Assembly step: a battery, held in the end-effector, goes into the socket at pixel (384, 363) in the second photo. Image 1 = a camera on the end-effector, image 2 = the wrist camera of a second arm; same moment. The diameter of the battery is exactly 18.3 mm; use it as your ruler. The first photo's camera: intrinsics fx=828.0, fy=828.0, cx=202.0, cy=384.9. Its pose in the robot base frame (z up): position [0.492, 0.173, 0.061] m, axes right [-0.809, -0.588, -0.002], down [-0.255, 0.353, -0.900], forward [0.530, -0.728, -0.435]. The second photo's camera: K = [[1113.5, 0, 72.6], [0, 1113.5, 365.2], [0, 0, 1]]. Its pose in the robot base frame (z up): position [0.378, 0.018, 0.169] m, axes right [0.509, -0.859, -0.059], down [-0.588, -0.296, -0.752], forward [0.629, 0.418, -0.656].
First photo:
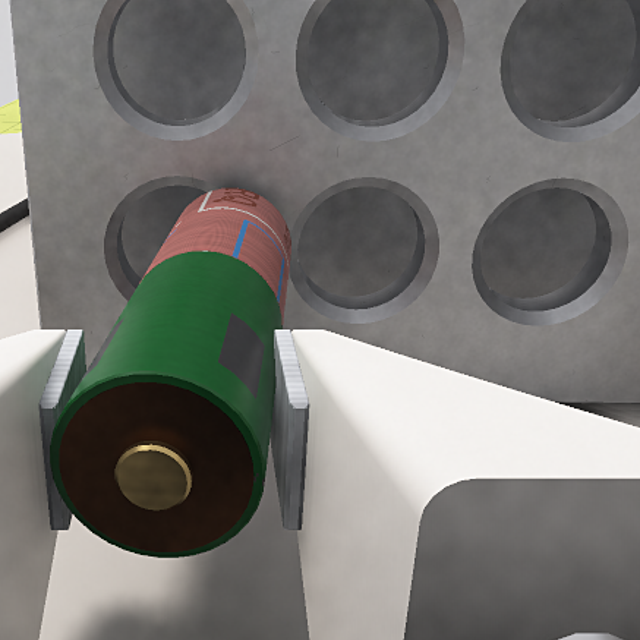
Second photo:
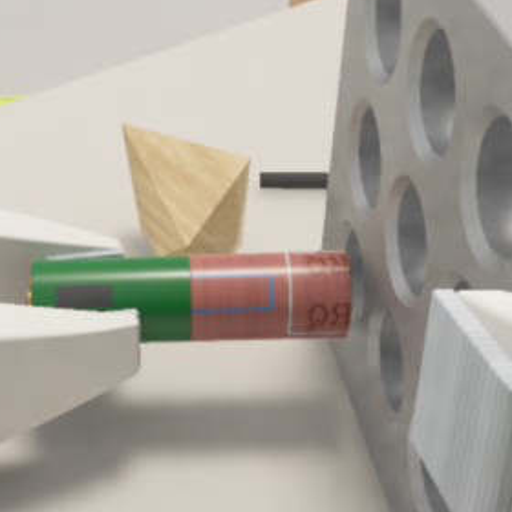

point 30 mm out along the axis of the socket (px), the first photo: x=396, y=323
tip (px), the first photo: x=231, y=247
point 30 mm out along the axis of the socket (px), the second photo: x=231, y=375
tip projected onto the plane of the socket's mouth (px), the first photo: x=231, y=241
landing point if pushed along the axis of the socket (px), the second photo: x=359, y=292
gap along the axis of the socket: 3.0 mm
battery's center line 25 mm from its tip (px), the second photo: x=223, y=297
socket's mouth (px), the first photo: x=362, y=253

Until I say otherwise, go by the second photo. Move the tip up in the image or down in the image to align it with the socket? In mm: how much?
14.5 mm down

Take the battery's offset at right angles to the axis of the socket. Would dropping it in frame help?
Yes
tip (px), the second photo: x=344, y=294

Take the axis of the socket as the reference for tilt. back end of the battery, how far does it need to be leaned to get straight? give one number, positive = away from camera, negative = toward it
-4°

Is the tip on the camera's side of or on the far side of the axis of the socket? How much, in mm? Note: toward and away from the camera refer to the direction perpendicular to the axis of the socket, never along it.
14.5 mm to the far side
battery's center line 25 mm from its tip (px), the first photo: x=212, y=304
